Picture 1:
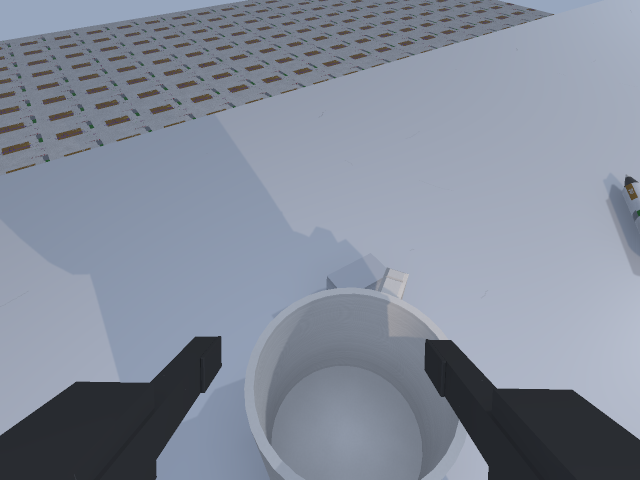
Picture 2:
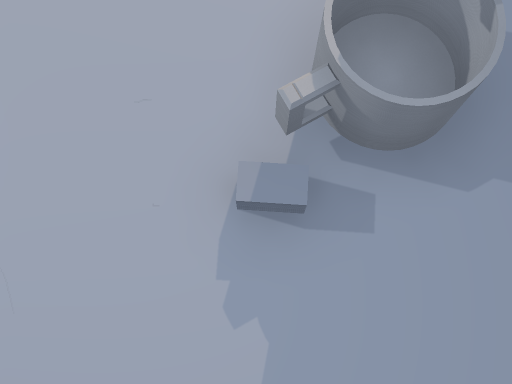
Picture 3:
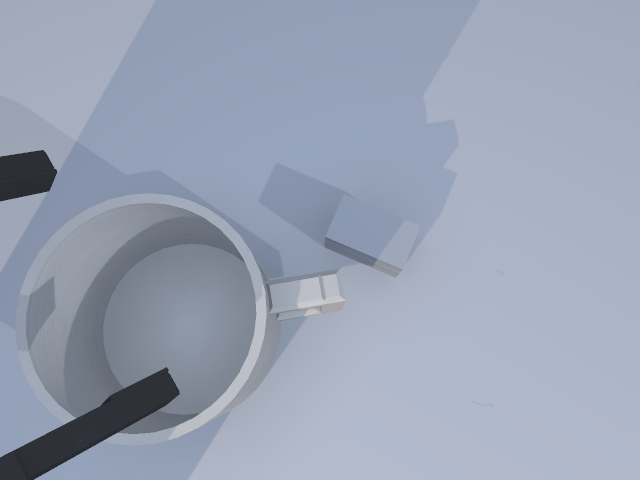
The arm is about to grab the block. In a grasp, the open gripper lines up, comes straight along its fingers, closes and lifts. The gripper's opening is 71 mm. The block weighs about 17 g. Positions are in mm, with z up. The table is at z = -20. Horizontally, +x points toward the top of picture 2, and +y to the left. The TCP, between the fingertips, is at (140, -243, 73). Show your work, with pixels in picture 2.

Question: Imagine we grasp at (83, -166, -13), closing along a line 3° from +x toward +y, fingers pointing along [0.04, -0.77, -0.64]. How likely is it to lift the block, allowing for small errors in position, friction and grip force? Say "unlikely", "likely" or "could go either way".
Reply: Open fingertips: (263, 124) and (270, 252)
Their height above the table: 7 mm
Way in: clear.
The fingers overlap it by 24 mm from their tips.
Width at the pads: 23 mm
Once gripped, the pads press on it head-on.
Weight: about 17 g
Center of mass: (272, 187)
The pads can hold that.
Answer: likely
